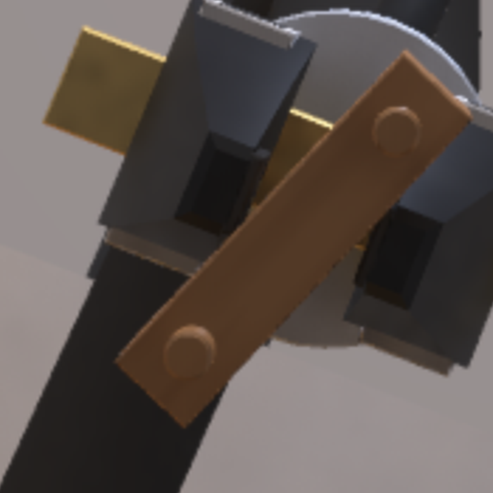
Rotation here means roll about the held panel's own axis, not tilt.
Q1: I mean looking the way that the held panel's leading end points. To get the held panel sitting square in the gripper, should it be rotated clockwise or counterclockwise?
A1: Clockwise

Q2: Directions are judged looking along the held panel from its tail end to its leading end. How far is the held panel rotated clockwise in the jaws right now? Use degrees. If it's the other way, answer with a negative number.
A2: -21.4

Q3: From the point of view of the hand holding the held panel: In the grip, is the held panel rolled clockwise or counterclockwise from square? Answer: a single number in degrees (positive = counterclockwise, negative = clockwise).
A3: 21.4

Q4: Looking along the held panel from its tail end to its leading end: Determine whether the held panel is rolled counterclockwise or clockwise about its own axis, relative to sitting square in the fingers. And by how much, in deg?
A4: Counterclockwise, 21.4°
